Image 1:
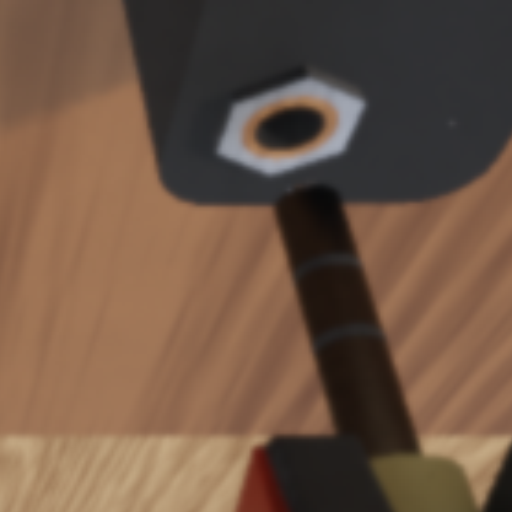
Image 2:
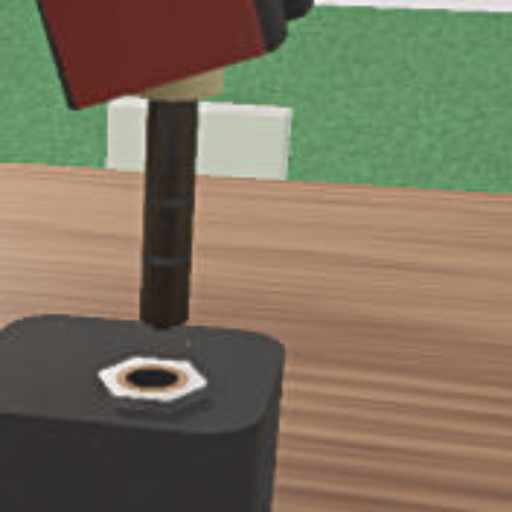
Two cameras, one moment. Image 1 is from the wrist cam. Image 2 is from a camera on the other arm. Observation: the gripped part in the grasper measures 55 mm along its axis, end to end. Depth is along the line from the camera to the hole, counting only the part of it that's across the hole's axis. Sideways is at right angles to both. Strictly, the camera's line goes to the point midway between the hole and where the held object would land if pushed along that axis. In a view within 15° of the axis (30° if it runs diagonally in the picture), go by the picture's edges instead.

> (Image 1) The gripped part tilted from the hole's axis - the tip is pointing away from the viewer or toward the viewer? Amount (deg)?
0 degrees

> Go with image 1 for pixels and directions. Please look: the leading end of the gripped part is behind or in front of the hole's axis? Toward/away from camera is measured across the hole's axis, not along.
behind

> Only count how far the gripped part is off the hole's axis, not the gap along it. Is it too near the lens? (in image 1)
No
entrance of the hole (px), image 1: [289, 128]
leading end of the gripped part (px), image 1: [304, 196]
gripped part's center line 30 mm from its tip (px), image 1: [390, 485]
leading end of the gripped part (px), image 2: [163, 324]
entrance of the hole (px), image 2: [152, 378]
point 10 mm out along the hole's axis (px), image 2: [154, 307]
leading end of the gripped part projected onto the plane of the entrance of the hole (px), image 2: [161, 379]
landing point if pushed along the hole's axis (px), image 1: [286, 136]

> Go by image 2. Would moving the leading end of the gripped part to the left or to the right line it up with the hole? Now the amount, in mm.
left, 1.2 mm

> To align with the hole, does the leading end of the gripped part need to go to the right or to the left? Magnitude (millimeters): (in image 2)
left, 1.2 mm
